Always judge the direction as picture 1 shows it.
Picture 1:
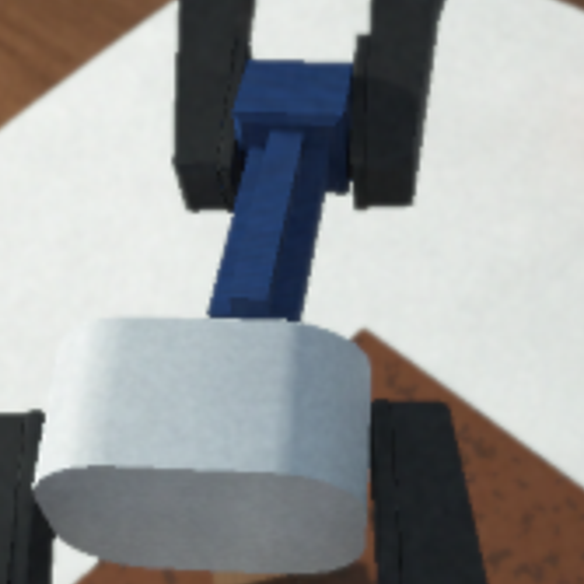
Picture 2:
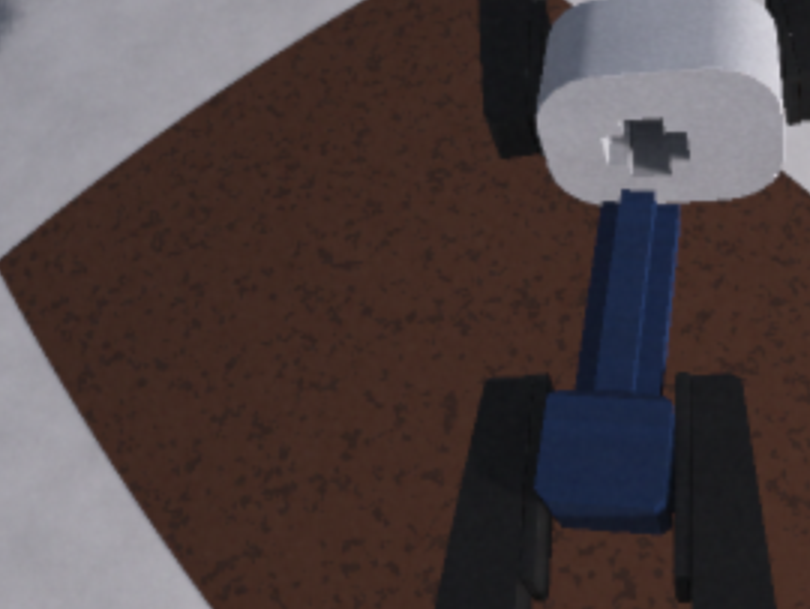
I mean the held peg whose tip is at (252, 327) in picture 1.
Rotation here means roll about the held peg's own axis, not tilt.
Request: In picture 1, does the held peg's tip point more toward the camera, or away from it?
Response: Toward

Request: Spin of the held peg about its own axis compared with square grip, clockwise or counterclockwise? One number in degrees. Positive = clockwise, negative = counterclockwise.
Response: +1

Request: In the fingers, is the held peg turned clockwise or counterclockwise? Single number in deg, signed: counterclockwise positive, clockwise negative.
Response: -1
